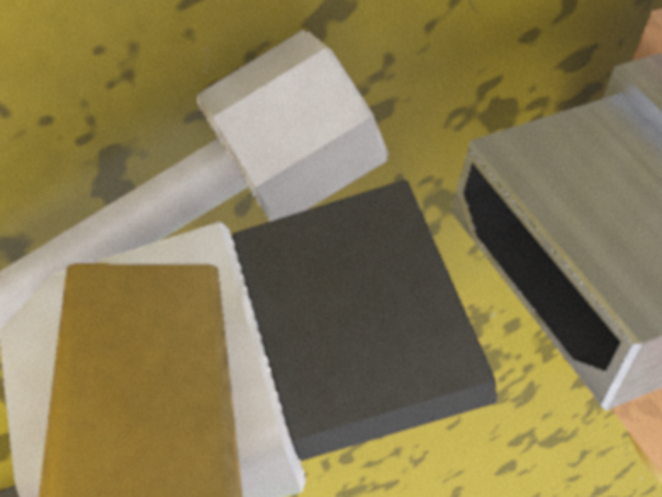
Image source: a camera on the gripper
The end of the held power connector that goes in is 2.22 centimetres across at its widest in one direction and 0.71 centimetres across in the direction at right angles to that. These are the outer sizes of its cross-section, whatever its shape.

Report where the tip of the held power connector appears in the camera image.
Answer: [451, 292]
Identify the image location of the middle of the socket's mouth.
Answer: [532, 270]
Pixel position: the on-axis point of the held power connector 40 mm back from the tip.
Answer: [37, 418]
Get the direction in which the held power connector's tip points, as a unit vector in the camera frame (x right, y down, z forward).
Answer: [0.95, -0.31, -0.06]
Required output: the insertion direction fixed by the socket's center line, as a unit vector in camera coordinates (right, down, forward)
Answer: [0.93, -0.26, 0.28]
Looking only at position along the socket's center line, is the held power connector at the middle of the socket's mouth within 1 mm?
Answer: no
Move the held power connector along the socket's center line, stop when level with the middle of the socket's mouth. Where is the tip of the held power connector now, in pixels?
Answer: [536, 261]
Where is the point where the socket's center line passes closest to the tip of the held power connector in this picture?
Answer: [447, 300]
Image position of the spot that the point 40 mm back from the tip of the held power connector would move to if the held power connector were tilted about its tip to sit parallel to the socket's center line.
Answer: [33, 440]
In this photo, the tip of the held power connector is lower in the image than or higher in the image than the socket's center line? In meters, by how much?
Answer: higher, 0.0006 m
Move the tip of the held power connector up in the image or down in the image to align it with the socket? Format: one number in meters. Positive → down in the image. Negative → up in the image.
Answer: 0.0006
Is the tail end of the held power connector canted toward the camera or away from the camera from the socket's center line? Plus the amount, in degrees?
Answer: away, 20°
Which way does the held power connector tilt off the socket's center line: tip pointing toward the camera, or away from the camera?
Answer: toward
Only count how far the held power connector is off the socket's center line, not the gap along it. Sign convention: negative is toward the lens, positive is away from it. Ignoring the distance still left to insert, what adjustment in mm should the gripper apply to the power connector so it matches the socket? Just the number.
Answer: 1.3
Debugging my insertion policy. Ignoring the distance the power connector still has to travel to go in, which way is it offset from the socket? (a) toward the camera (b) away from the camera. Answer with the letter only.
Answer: a
